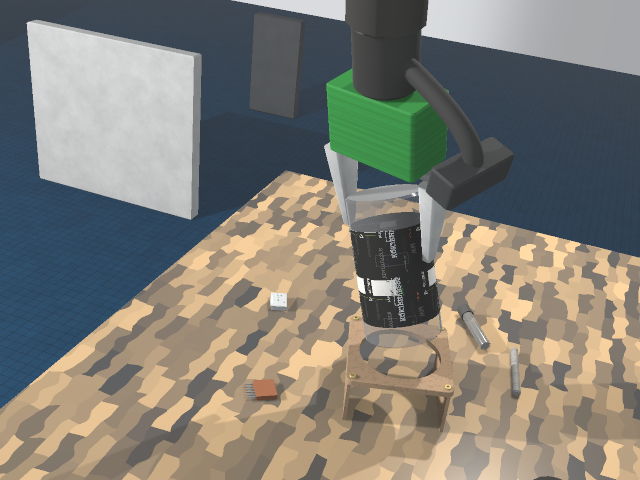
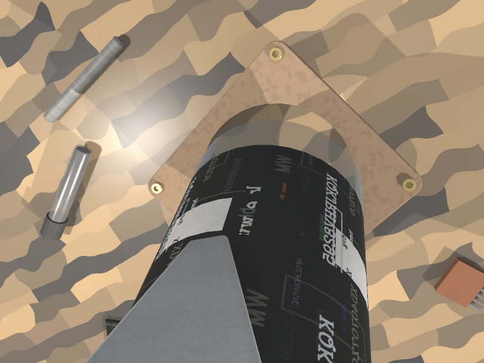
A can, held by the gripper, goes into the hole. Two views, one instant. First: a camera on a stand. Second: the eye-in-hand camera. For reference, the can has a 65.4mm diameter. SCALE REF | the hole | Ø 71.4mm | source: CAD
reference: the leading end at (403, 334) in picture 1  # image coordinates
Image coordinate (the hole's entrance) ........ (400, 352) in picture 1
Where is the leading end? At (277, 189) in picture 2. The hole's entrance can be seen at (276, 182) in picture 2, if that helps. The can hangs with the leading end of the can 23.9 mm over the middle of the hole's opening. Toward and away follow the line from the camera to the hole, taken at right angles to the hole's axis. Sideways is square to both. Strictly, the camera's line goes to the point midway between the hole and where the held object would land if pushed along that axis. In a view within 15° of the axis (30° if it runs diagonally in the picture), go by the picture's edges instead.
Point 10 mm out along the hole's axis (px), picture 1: (401, 343)
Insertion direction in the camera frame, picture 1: [-0.10, 0.88, 0.47]
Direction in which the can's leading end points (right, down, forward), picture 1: [0.15, 0.96, 0.23]
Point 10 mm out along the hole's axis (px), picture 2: (272, 188)
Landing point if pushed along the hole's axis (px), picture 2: (285, 174)
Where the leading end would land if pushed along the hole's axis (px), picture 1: (399, 356)

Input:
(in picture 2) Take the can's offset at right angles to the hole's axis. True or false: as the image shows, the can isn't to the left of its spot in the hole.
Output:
True

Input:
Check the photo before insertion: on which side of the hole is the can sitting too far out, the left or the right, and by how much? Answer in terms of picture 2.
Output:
The right, 2 mm

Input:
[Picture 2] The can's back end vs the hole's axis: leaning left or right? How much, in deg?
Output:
Right, 10°

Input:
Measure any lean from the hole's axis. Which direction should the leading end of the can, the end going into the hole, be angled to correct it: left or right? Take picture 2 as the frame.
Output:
right

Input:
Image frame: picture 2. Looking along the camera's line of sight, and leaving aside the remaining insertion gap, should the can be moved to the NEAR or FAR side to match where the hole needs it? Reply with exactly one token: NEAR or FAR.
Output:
FAR

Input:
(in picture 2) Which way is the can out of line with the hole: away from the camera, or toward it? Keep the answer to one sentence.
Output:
It is out of line toward the camera.

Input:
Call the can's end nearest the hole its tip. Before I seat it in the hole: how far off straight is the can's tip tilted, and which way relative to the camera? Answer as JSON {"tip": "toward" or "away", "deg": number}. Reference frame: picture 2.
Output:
{"tip": "toward", "deg": 18}

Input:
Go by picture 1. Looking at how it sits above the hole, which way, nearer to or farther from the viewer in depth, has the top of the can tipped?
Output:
Away from the viewer

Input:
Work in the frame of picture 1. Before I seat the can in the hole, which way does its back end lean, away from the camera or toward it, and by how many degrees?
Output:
Away from the camera, by 12 degrees.
